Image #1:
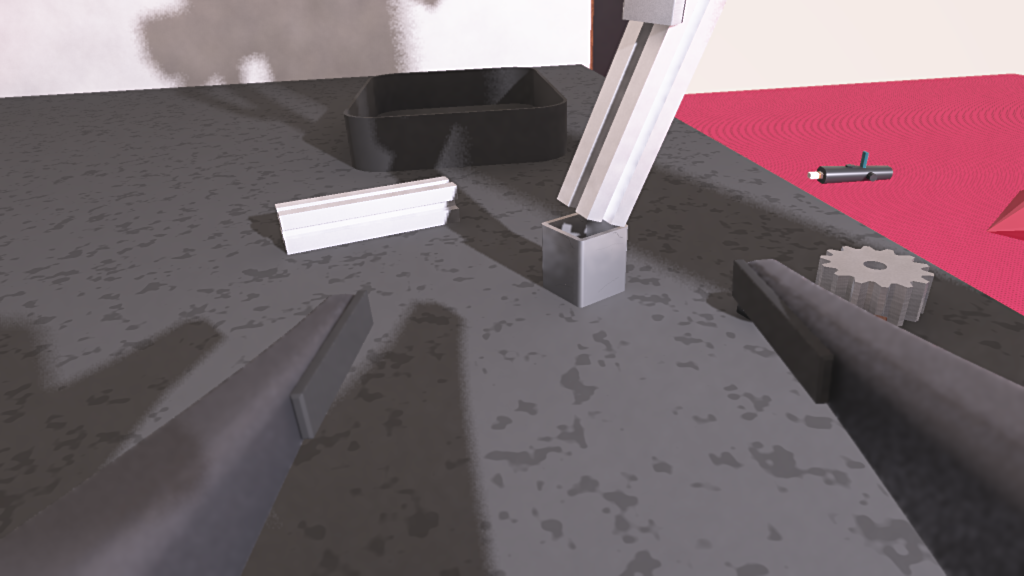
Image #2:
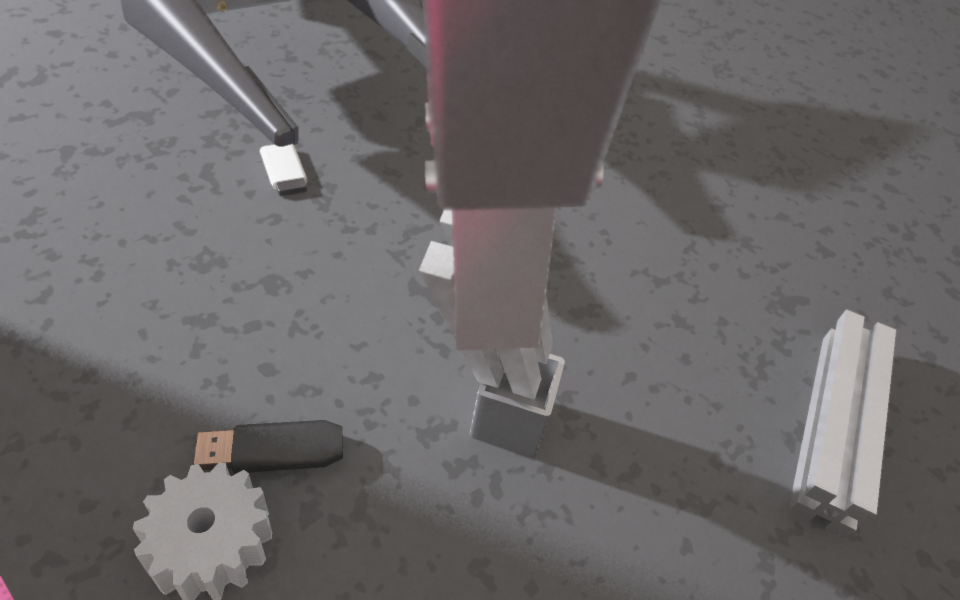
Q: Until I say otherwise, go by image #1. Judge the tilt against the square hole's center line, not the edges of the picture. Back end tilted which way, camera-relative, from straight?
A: Away from the camera.
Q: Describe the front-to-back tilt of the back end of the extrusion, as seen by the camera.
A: Leaning away from the camera
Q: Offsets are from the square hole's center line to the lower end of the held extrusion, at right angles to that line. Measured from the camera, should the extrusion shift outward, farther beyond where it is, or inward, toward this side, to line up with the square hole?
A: Outward
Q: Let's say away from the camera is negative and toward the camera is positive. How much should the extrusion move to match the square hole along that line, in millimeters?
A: -3 mm
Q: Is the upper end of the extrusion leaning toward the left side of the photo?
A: No
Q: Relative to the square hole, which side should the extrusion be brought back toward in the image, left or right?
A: Left
